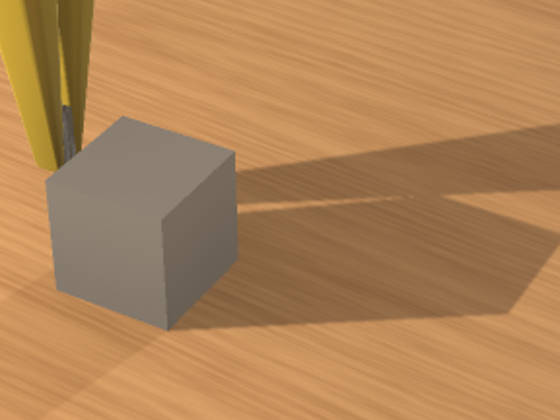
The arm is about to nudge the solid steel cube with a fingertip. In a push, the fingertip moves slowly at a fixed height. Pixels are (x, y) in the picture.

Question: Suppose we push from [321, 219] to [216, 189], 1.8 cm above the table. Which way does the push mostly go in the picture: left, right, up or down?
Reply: left

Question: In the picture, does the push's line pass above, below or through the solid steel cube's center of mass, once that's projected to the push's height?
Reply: Above it

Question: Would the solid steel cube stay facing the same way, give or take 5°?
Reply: No
